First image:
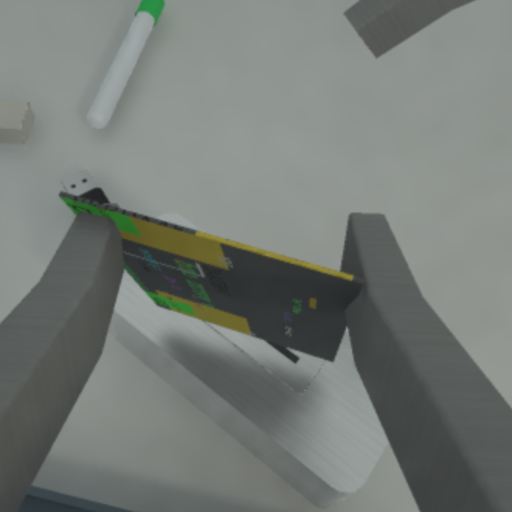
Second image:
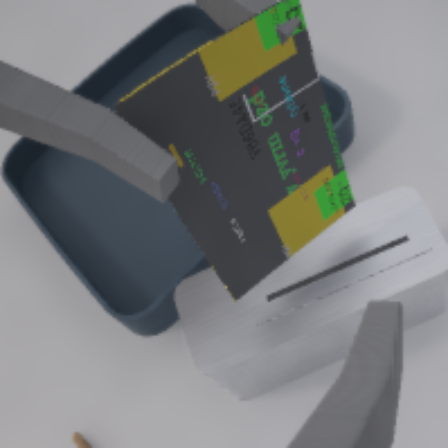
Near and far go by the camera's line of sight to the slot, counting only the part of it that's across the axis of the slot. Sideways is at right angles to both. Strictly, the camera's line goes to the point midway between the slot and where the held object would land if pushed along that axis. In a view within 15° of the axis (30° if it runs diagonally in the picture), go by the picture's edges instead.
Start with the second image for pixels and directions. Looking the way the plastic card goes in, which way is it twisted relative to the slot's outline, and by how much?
Counterclockwise, 19°

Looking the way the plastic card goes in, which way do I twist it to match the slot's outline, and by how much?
Clockwise, 19°

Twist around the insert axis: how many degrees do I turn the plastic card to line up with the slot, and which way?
19°, clockwise

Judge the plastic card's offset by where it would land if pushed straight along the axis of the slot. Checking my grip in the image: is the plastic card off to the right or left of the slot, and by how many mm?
Left, 11.5 mm

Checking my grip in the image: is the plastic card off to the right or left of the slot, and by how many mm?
Left, 11.5 mm

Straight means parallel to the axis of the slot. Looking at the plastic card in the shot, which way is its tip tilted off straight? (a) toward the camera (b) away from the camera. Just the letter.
a

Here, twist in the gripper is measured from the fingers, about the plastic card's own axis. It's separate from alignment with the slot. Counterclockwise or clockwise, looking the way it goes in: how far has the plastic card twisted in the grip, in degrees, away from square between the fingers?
clockwise, 16 degrees

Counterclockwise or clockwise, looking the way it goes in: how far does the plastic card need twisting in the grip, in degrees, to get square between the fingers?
counterclockwise, 16 degrees

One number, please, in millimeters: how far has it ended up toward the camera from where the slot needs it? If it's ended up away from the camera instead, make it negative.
-6.0 mm

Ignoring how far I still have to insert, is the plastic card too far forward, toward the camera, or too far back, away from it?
It's too far back.

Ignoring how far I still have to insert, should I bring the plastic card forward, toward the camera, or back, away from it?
I should bring it forward.
